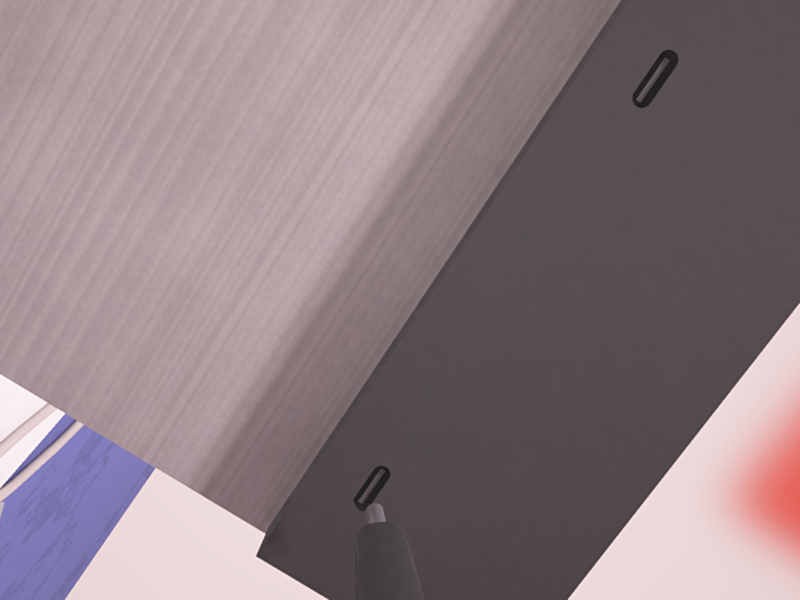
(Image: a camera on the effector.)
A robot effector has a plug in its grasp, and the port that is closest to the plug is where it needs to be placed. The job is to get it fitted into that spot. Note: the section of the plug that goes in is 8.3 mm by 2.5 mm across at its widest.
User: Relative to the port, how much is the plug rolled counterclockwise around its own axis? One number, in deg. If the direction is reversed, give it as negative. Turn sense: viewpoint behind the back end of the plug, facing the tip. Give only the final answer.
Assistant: 34

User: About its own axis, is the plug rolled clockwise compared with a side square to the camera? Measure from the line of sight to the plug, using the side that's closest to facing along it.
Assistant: Yes

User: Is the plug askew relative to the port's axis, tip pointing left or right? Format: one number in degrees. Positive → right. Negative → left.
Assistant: -10

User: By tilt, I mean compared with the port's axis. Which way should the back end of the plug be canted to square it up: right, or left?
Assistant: It should be canted left.

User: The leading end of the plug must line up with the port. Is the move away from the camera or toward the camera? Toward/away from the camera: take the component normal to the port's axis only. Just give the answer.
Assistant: Toward

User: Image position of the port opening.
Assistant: (371, 488)

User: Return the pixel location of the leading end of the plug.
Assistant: (374, 528)

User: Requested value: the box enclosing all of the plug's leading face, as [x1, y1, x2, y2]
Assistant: [365, 502, 383, 554]

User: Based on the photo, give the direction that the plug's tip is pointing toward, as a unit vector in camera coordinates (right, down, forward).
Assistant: [-0.15, -0.19, 0.97]

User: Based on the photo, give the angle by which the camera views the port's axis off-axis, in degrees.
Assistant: 27°

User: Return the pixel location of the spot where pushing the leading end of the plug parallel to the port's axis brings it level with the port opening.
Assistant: (377, 504)

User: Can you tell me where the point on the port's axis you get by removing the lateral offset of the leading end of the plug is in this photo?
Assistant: (368, 511)
